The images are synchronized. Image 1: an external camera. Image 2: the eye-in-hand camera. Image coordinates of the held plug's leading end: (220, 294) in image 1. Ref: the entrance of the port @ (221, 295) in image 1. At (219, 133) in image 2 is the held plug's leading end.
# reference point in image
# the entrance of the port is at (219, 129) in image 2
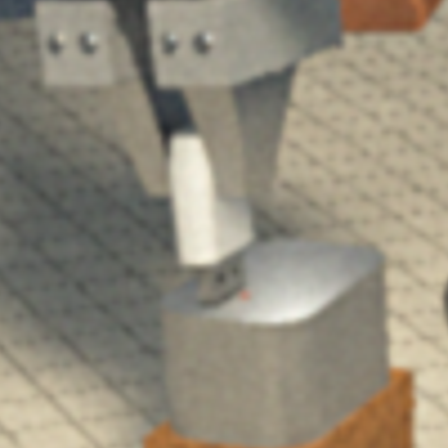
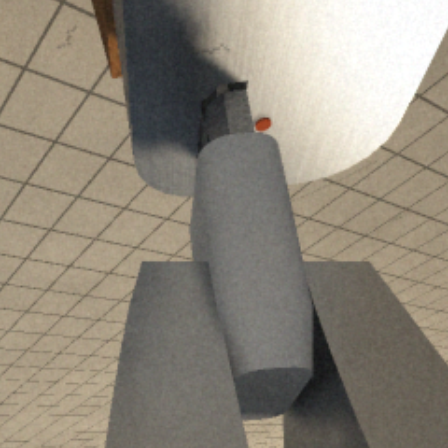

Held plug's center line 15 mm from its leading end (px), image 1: (213, 223)
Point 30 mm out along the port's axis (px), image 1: (211, 153)
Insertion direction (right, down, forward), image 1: [0.07, 0.91, 0.40]
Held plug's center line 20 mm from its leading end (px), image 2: (241, 269)
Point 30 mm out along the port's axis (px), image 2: (267, 347)
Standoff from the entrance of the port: 0.3 mm
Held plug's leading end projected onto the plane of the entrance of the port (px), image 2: (219, 131)
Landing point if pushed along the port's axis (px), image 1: (220, 295)
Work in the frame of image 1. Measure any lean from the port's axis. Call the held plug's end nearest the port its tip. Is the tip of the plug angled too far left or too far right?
Too far right
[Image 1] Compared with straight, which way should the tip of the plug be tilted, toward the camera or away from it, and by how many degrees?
Away from the camera, 2°
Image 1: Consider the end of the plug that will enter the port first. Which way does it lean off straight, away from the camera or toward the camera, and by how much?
Toward the camera, 2°
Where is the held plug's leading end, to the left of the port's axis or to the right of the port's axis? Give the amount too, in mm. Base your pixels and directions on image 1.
0.2 mm left
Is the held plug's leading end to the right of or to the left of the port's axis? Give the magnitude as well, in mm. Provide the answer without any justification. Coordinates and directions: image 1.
0.2 mm left
